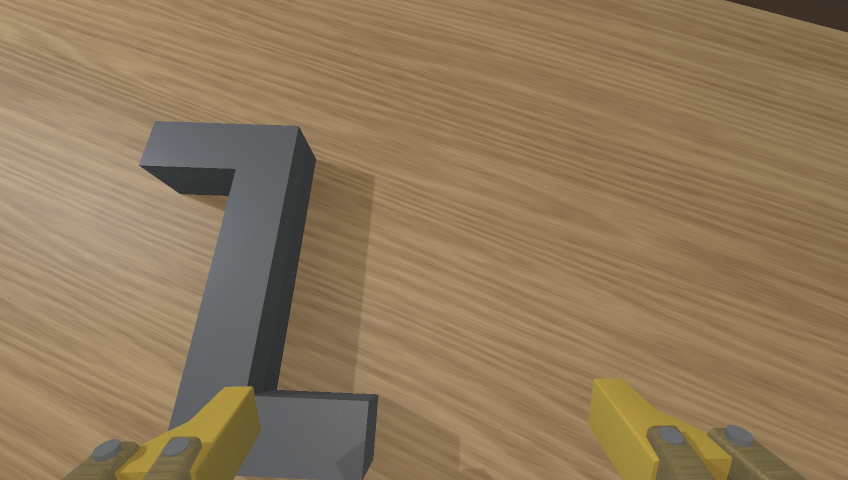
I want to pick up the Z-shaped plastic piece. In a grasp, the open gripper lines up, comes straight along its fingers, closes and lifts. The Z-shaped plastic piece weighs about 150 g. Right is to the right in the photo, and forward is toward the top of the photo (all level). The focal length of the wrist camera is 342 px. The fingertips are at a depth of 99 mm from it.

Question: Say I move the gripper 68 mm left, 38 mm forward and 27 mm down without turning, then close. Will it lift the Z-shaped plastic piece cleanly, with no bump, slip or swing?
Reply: Yes

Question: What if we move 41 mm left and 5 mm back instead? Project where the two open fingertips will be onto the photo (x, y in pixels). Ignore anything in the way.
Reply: (111, 429) and (451, 421)

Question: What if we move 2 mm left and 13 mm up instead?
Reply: (225, 416) and (605, 408)

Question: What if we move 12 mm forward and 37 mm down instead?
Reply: (304, 366) and (543, 361)
